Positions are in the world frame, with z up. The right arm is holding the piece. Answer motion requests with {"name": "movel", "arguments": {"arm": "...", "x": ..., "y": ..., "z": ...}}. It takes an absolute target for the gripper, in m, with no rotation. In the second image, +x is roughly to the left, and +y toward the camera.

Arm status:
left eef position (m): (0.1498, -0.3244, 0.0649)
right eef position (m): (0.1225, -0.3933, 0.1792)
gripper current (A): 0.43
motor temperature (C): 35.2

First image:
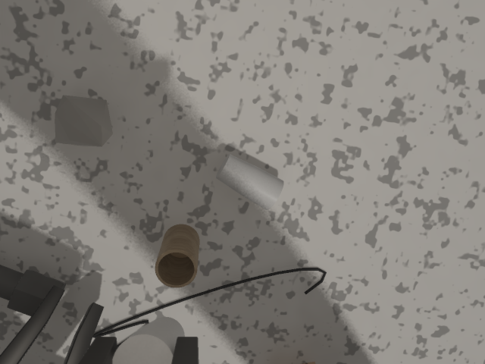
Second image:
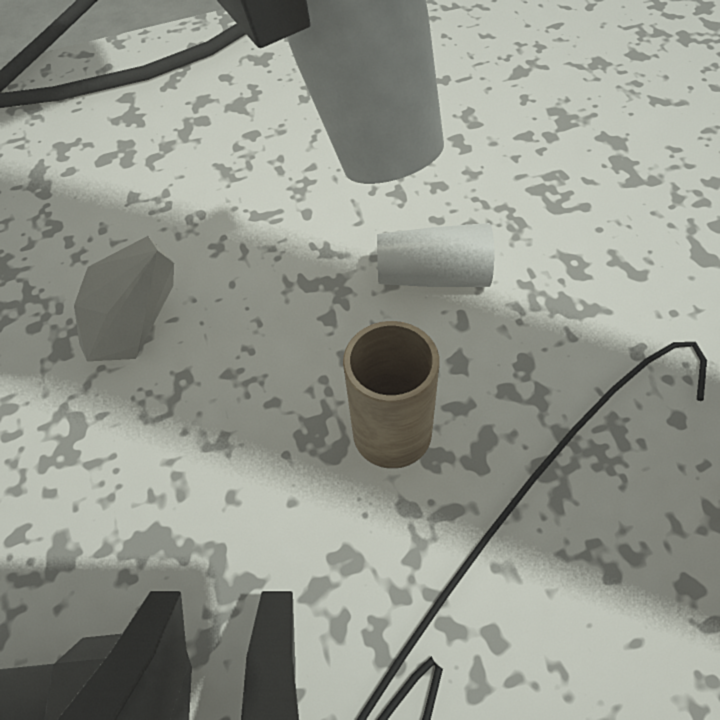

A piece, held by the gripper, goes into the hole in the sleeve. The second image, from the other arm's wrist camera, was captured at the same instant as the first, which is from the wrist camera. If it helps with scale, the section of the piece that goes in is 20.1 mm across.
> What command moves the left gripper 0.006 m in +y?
{"name": "movel", "arguments": {"arm": "left", "x": 0.1498, "y": -0.3184, "z": 0.0649}}
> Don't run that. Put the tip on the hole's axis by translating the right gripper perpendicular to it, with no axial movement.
{"name": "movel", "arguments": {"arm": "right", "x": 0.1234, "y": -0.3934, "z": 0.1792}}
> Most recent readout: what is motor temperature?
35.2 C
